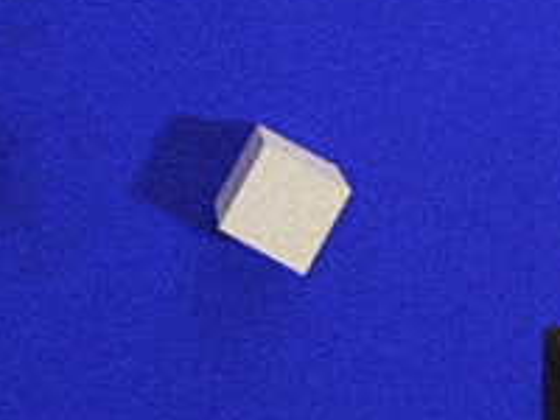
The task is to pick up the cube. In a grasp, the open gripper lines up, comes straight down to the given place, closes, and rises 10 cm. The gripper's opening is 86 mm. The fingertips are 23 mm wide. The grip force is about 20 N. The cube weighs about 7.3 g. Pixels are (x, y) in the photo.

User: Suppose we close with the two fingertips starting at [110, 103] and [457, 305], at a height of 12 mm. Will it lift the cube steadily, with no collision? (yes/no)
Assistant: yes
